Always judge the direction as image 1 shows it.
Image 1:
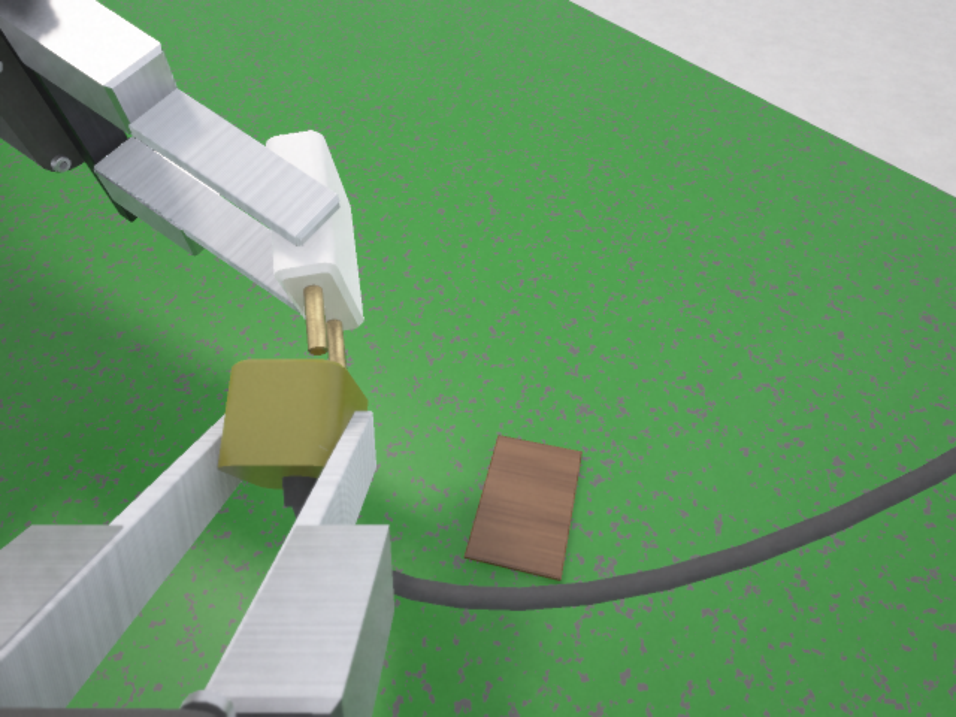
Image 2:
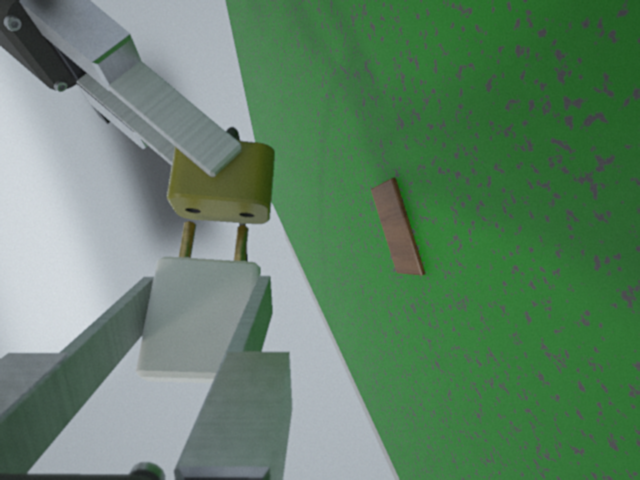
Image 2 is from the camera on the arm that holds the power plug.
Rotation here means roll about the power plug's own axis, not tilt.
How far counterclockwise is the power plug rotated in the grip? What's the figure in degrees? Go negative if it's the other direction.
+10

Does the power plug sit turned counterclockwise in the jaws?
yes

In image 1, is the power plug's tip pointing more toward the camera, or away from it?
toward
